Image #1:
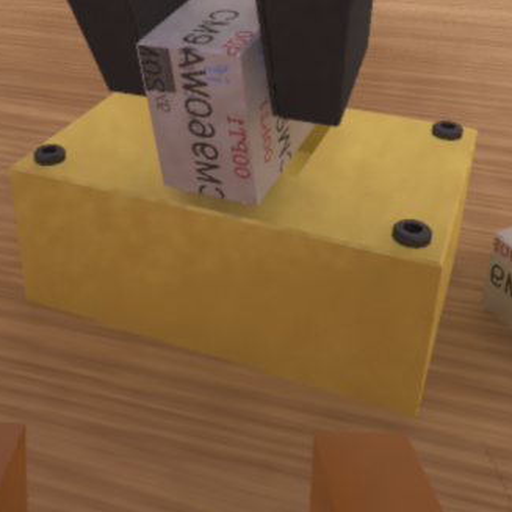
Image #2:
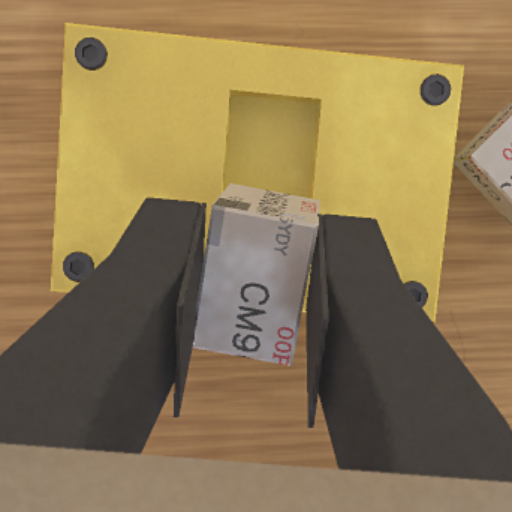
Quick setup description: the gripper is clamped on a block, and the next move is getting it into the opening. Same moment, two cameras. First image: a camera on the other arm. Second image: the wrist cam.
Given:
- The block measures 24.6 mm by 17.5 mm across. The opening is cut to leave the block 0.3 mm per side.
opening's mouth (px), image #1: (272, 140)
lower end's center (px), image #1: (241, 157)
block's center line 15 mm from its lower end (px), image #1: (232, 83)
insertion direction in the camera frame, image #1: [0.01, 0.89, 0.45]
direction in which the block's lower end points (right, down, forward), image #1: [0.14, 0.83, 0.54]
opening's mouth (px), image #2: (270, 159)
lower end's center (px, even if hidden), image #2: (264, 253)
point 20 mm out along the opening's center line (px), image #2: (273, 154)
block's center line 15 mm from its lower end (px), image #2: (258, 270)
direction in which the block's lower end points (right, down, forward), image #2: [0.03, -0.27, 0.96]
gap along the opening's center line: 4.8 mm
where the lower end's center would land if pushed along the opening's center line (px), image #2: (264, 251)
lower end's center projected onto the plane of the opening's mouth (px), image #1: (241, 181)
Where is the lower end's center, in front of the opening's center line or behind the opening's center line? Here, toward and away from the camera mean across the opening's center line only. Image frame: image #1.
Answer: in front
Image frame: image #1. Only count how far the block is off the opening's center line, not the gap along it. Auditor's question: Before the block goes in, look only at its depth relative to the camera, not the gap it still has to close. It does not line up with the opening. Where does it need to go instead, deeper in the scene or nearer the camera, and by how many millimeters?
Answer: Deeper in the scene, 17.5 mm
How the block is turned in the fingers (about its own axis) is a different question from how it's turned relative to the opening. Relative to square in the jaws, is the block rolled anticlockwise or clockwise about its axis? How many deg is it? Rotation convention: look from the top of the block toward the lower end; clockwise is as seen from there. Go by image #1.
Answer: 5° clockwise
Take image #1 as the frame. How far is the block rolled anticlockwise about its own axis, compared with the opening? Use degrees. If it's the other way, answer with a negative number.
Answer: -5
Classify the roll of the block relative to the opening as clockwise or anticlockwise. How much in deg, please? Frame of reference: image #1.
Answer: 5° clockwise
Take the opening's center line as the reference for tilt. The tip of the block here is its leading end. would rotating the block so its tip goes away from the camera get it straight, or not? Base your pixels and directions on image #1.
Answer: no
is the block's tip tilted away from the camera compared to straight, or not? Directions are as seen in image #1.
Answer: yes
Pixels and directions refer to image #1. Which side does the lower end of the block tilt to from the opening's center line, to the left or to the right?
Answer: right
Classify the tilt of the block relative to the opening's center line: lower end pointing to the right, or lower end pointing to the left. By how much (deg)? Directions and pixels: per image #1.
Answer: 7° right
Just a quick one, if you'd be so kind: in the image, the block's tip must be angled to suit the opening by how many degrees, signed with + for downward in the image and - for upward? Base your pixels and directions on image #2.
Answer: +8°
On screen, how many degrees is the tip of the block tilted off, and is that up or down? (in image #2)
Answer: 8°, up
